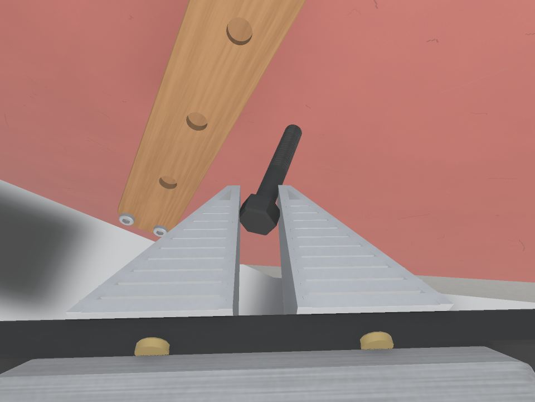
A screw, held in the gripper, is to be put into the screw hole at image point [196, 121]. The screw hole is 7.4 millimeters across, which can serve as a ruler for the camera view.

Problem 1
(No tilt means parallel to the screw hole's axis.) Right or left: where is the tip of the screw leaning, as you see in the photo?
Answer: right
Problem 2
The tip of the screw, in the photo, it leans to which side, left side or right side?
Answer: right
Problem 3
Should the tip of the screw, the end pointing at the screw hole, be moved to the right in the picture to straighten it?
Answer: No
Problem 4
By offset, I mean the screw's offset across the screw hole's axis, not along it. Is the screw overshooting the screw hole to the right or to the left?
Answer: right
